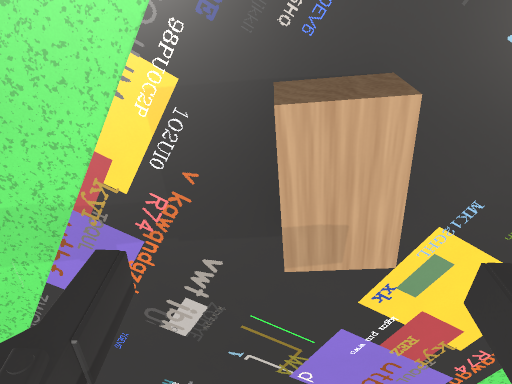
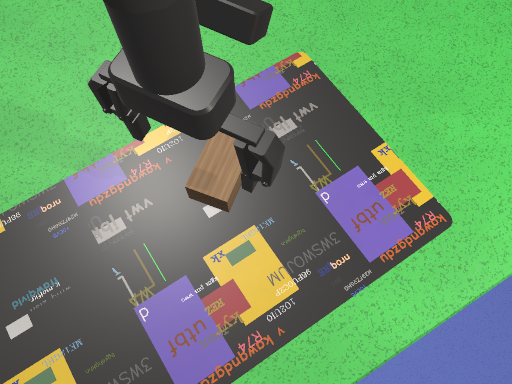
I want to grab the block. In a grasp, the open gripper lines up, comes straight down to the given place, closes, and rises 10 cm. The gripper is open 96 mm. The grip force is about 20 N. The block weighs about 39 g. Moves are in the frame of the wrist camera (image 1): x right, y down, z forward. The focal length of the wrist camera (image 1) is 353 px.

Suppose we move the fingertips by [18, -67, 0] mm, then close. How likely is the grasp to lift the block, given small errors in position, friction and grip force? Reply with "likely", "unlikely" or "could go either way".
unlikely

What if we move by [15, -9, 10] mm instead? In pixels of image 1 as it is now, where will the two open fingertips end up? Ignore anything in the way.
[190, 236] and [501, 246]

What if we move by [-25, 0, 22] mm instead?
[81, 257] and [357, 266]
